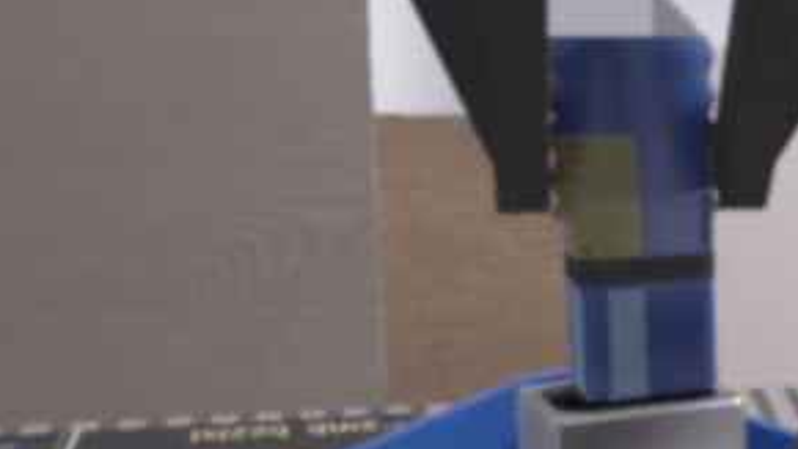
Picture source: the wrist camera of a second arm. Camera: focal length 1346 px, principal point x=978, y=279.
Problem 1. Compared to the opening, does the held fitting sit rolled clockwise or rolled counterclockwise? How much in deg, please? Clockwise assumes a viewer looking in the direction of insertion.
5° clockwise
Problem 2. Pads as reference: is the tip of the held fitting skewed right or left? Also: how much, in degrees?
1° right
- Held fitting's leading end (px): x=644, y=383
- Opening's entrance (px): x=629, y=392
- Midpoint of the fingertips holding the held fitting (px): x=633, y=178
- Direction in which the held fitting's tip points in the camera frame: [0.00, 0.99, 0.17]
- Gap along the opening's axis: 0.8 mm
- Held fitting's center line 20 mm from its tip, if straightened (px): x=640, y=222
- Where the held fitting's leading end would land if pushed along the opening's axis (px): x=645, y=390
